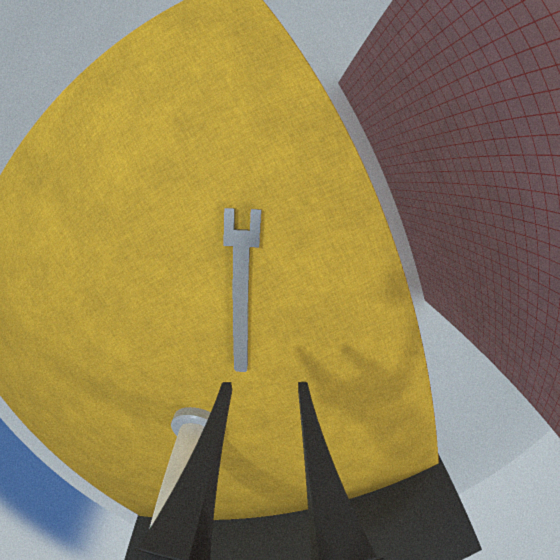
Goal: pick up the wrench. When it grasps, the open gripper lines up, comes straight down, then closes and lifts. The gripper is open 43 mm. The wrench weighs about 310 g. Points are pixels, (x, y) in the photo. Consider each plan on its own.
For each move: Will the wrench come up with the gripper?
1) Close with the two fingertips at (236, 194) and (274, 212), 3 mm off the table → No.
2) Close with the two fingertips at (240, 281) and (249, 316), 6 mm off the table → No.
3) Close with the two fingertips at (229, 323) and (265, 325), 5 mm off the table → Yes.
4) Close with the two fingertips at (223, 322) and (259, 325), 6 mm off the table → Yes.
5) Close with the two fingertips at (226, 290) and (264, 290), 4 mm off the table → Yes.
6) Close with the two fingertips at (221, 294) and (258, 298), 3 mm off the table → Yes.
